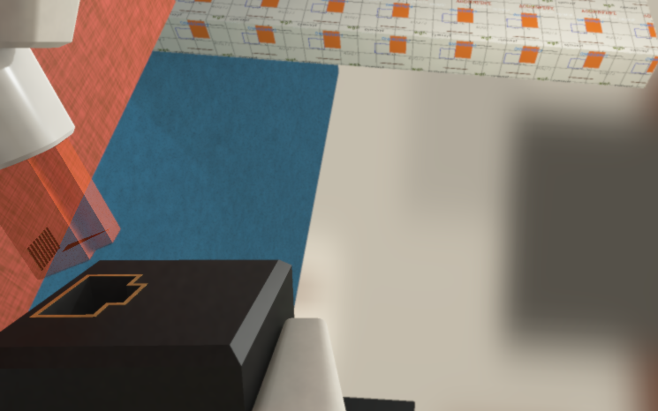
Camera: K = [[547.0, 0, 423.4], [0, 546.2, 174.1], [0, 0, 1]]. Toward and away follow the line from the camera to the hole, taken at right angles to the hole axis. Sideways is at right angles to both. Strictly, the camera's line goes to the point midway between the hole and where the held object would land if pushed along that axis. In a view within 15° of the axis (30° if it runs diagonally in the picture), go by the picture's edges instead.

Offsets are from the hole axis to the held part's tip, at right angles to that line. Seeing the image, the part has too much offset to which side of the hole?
The left
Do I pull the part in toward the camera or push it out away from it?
Pull it in toward the camera, 1.6 mm.
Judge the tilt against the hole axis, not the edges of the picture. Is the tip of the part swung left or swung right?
It's swung right.
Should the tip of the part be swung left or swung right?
It should be swung left.
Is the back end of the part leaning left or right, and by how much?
Left, 19°
